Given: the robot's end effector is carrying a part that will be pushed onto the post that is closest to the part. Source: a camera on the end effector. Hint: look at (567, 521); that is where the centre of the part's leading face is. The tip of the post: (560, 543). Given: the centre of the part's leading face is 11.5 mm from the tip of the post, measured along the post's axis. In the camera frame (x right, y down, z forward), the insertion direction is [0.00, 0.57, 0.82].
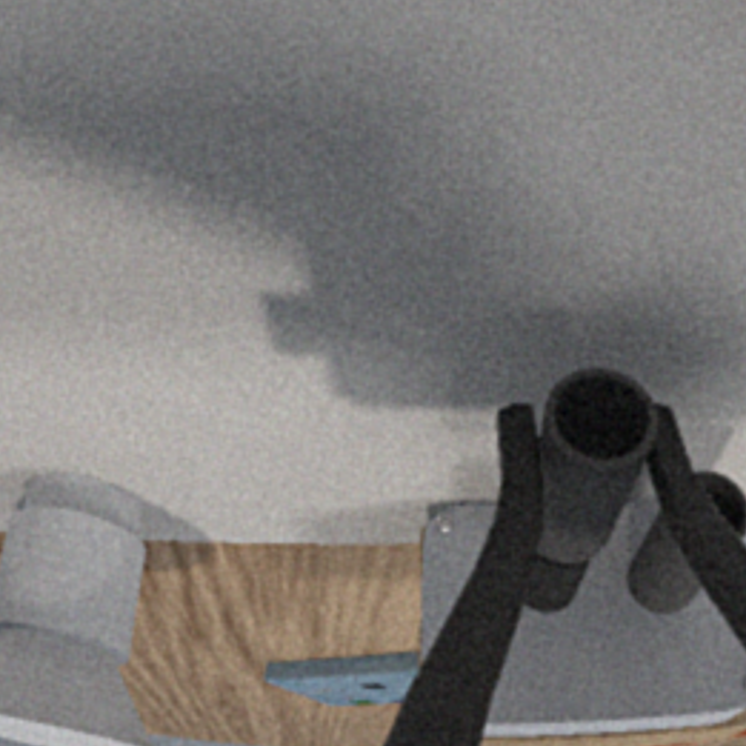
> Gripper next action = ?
It's lined up and straight, so push it straight on.

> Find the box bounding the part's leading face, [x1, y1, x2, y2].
[522, 481, 612, 563]

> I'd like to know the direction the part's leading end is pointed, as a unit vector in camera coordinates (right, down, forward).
[0.00, 0.57, 0.82]

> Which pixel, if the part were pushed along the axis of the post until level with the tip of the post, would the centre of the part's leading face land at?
(560, 543)
